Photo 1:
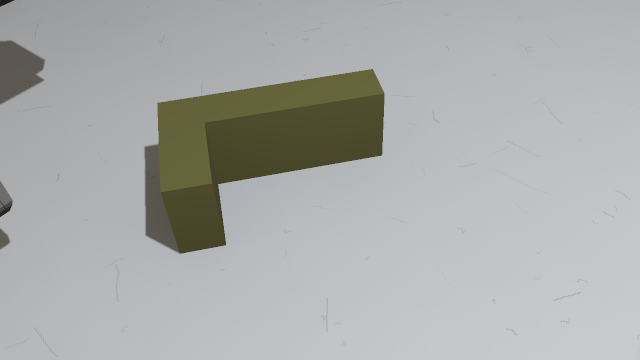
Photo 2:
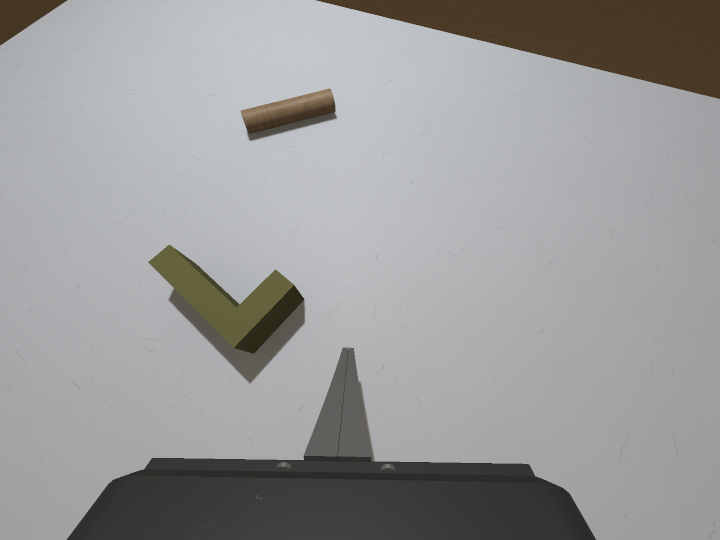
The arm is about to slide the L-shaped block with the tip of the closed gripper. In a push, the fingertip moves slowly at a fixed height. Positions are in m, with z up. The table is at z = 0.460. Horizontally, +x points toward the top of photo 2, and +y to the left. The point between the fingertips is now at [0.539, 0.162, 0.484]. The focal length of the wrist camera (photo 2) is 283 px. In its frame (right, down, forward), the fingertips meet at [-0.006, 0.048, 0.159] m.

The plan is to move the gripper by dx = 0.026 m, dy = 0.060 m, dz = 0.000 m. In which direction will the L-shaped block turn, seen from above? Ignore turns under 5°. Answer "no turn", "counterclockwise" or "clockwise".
no turn
